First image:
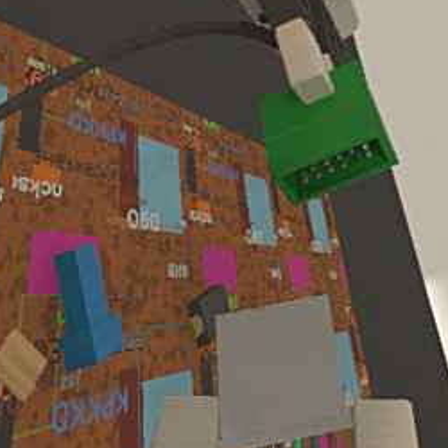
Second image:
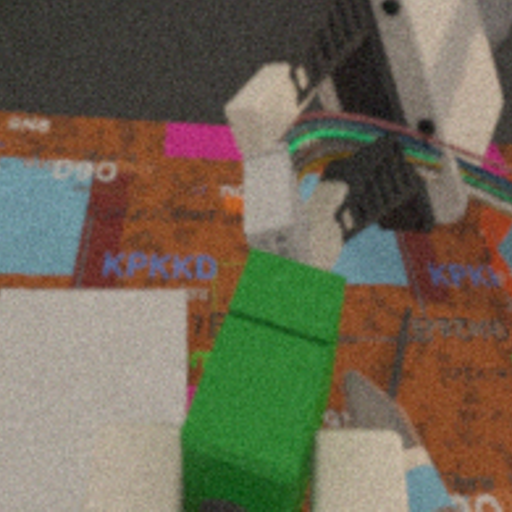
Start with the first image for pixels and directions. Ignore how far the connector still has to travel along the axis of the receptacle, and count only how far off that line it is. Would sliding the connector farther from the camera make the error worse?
Yes
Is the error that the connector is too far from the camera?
Yes
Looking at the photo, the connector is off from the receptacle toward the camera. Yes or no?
No
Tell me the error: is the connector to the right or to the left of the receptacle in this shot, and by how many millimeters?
To the left, 17.2 millimeters
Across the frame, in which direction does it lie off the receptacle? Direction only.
left
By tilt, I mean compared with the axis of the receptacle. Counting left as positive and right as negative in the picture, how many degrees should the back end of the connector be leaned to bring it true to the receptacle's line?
-1.9°
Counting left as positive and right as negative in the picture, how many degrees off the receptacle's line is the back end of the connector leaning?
1.9°
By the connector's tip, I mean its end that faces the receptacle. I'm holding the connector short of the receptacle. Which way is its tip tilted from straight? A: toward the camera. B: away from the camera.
A
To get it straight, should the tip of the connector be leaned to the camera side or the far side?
Lean it 21.3° to the far side.
